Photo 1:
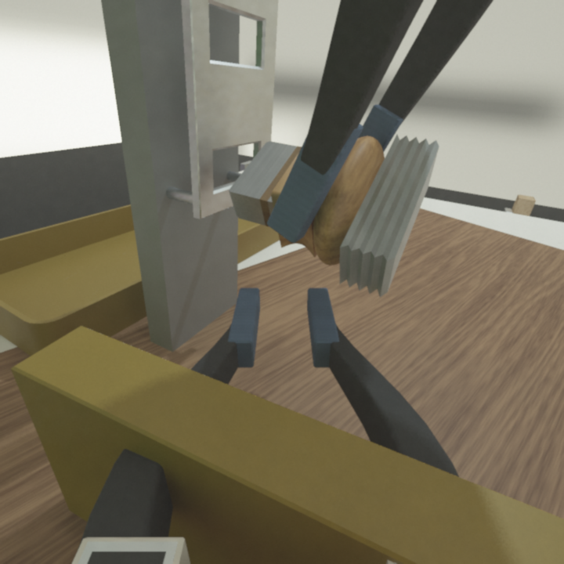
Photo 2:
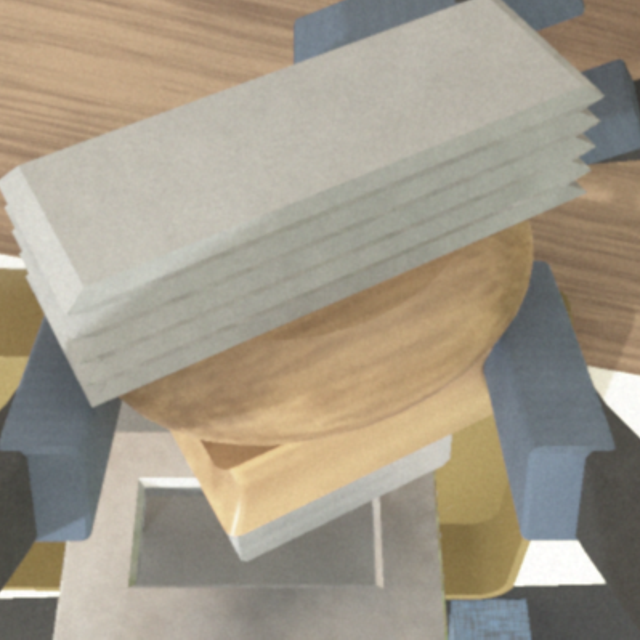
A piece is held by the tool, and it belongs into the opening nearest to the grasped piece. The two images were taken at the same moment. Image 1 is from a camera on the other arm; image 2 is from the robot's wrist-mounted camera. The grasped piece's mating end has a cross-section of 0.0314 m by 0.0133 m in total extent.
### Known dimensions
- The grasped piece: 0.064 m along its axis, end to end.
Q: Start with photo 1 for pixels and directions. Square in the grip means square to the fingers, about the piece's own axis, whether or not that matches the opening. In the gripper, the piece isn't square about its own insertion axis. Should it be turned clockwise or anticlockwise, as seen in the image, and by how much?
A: clockwise, 28°

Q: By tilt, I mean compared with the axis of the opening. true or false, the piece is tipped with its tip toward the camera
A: true

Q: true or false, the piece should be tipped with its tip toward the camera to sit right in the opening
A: false

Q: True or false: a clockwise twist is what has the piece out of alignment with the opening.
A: False

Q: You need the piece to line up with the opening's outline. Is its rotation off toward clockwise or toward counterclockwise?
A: It's off toward counterclockwise.

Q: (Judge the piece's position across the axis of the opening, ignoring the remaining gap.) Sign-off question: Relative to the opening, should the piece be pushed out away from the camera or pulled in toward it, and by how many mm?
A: Out away from the camera, 8.8 mm

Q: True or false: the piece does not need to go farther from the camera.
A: False

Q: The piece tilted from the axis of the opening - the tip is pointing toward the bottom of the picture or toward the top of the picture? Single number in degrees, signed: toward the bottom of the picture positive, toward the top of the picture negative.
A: -1
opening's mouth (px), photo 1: (239, 165)
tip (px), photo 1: (251, 178)
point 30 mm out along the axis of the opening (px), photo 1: (301, 178)
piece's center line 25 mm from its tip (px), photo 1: (309, 191)
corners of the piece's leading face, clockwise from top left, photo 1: (266, 142), (270, 168), (236, 215), (228, 190)
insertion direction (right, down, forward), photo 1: [-0.88, -0.29, 0.38]
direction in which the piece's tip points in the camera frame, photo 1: [-0.89, -0.30, 0.34]
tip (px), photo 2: (324, 476)
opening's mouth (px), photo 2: (257, 531)
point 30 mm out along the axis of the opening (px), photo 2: (250, 415)
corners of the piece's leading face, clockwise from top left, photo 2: (205, 487), (395, 399), (443, 465), (246, 561)
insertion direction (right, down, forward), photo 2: [0.00, 0.65, 0.76]
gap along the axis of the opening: 12.6 mm
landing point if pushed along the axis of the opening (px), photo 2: (323, 521)
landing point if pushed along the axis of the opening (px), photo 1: (225, 173)

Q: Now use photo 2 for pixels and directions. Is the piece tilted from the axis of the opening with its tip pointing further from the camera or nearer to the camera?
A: nearer

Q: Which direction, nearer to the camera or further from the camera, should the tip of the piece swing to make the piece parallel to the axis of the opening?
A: further

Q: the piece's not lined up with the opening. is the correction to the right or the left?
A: to the left
